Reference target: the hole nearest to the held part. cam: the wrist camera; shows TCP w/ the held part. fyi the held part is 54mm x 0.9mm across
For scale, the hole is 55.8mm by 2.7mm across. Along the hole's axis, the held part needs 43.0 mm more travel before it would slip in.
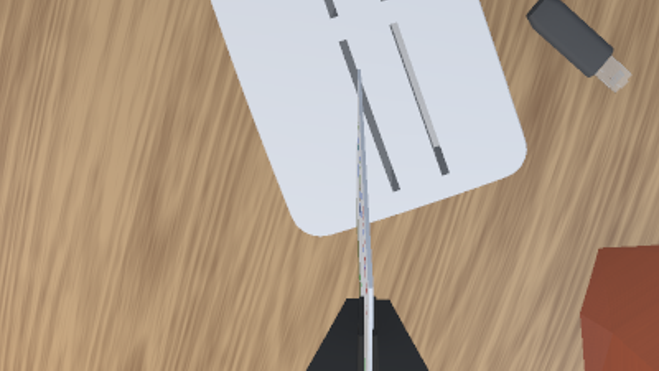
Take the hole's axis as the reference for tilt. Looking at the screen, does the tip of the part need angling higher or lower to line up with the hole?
Lower
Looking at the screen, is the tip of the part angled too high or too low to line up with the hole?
Too high
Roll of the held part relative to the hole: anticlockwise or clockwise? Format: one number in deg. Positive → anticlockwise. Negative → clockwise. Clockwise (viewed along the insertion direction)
-19
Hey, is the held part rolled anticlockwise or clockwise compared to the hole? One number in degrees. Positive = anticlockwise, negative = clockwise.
-19
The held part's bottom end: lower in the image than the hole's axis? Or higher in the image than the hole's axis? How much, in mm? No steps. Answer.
higher, 0.5 mm
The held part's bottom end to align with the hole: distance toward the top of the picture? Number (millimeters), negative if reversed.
-0.5
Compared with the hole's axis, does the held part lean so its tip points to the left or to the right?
left
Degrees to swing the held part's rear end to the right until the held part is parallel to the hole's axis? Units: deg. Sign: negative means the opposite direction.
-2
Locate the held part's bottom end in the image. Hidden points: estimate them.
[358, 153]
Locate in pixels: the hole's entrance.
[370, 117]
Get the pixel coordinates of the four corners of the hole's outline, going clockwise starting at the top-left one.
[338, 41], [346, 39], [400, 189], [393, 192]
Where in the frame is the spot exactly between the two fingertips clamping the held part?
[367, 319]
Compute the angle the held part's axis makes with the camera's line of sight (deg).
33 degrees
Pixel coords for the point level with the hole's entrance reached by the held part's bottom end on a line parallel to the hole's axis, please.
[360, 116]
